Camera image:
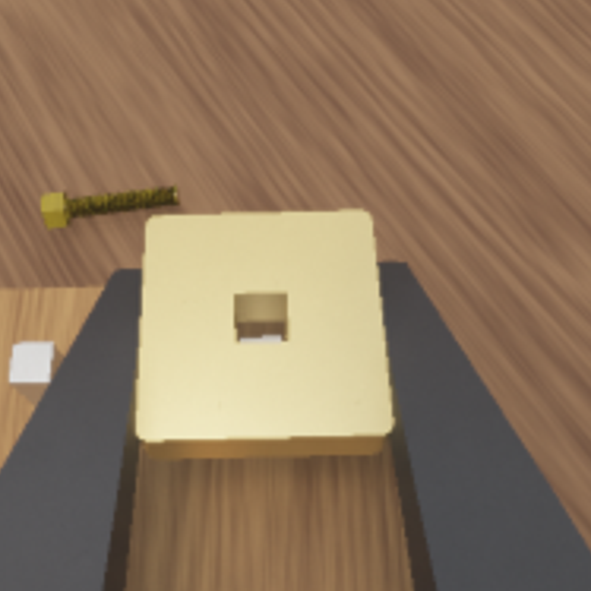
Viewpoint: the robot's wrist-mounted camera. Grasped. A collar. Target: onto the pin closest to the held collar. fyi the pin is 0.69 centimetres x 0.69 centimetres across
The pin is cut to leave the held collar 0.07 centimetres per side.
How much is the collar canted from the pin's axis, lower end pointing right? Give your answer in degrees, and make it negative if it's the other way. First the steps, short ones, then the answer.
Lower end at [262, 344]
10 mm back along its center line: [261, 320]
If it were straight, that would be at [259, 323]
The difference has a component of 2.8 px right
At about 6.41 px/mm, that's 2.8 / 6.41 = 0.4 mm
Its back end leans asin(0.4 / 10) = 2° that way, so its lower end points left
Answer: -2
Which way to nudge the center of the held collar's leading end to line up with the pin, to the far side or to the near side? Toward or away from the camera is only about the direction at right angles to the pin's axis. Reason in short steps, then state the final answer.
Lower end at [262, 344], pin at [260, 356]
Gap along the axis ≈ 3.4 mm
Pushed straight on, it lands at [263, 350]
Its miss has a component of 5.5 px to the far side
Scale that way ≈ 5.67 px/mm
Offset = 5.5 / 5.67 = 1.0 mm
Answer: Near side
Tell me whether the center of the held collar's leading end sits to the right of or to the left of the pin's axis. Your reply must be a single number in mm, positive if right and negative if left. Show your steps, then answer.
Lower end at [262, 344], pin at [260, 356]
Gap along the axis ≈ 3.4 mm
Pushed straight on, it lands at [263, 350]
Its miss has a component of 3.3 px right
Scale that way ≈ 5.9 px/mm
Offset = 3.3 / 5.9 = 0.6 mm
Answer: 0.6
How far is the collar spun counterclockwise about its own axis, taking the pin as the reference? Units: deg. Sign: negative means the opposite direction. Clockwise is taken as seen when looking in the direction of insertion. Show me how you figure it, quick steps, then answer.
Across its lower end, its midline runs from [150, 347] to [374, 341]
Matched to the pin, that would run from [150, 345] to [374, 343]
So it's rolled about 1° counterclockwise
Answer: 1
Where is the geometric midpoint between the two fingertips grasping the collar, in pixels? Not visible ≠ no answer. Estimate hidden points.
[260, 278]
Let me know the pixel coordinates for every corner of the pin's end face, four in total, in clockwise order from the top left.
[240, 337], [280, 336], [281, 376], [240, 377]
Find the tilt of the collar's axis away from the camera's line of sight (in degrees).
21 deg
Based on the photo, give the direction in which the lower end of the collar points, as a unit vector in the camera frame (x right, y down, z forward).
[0.02, 0.50, 0.86]
